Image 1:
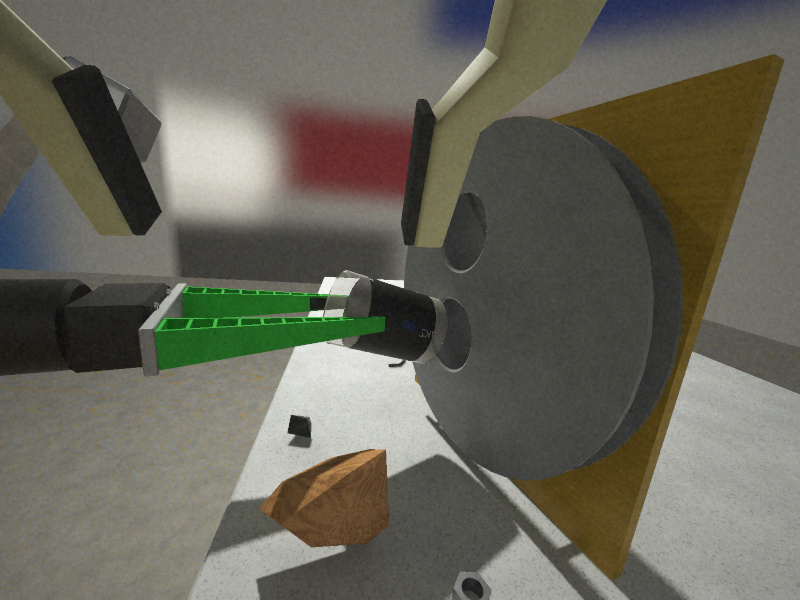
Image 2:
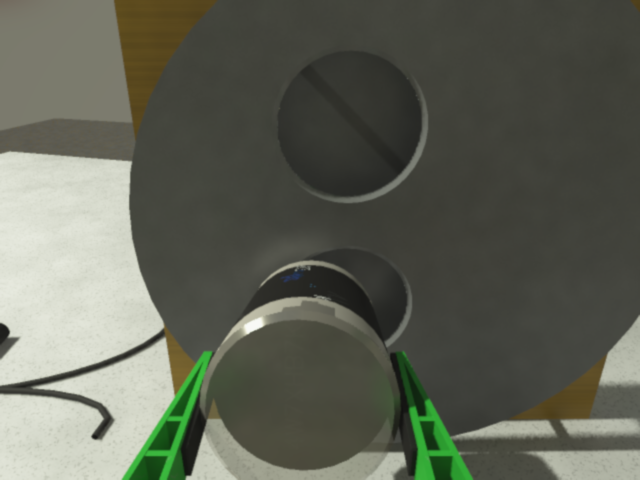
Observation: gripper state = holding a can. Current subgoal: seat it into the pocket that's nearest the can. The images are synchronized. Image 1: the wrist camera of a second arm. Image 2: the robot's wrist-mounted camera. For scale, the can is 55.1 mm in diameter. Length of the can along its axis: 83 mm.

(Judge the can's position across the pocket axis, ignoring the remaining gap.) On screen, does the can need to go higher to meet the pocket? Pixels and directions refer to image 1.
No
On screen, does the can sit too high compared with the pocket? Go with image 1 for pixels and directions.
Yes
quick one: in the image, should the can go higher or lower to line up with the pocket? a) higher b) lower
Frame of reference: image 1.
b
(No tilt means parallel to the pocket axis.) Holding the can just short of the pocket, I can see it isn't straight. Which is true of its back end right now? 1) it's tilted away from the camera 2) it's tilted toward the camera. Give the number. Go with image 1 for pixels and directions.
2
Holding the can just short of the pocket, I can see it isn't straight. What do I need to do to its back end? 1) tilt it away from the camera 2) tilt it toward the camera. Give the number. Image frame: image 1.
1
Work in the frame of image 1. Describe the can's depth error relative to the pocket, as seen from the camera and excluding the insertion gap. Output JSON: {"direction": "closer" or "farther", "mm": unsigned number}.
{"direction": "farther", "mm": 14.8}
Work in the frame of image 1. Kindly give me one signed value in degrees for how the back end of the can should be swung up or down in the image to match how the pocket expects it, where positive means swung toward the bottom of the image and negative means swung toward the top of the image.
+16.0°
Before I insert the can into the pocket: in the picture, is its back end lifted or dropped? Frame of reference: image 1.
Lifted
